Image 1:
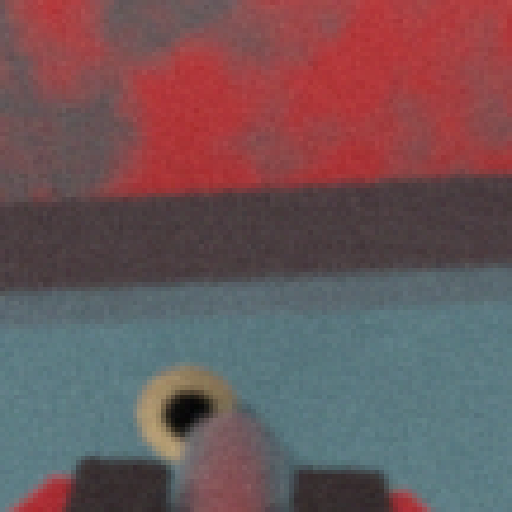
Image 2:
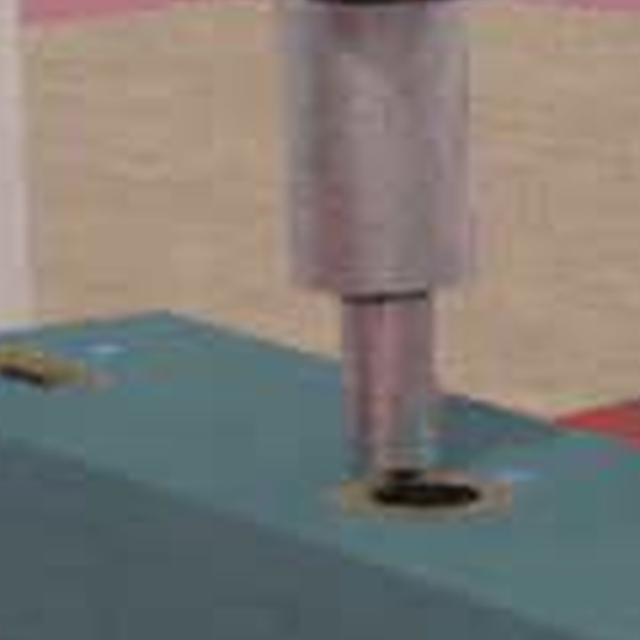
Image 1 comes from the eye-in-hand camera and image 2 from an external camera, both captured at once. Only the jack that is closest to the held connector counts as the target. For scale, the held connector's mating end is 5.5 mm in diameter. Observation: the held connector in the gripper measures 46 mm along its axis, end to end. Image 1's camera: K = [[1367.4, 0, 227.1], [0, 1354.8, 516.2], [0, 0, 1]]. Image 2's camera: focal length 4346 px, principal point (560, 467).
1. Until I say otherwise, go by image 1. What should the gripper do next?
Tilt the held connector's back end 2° left, pivoting on its tip. Shift the held connector 4.7 mm left. Then push it straight in.
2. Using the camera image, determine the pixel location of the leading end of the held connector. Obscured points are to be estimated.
(233, 422)
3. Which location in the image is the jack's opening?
(190, 415)
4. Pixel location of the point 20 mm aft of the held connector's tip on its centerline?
(230, 499)
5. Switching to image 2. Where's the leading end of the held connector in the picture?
(394, 475)
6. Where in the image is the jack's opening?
(426, 496)
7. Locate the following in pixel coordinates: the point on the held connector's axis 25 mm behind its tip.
(370, 28)
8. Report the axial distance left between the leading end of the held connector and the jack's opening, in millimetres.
0.2 mm
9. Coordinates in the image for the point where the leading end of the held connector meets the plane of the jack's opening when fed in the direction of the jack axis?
(394, 479)
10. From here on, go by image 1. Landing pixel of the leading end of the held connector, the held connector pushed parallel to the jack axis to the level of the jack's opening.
(234, 421)
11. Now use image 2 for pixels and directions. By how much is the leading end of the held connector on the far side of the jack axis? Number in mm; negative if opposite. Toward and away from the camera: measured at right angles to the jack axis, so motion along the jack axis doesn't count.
4.4
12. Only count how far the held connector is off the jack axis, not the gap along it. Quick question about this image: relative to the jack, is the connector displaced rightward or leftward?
It's displaced leftward.
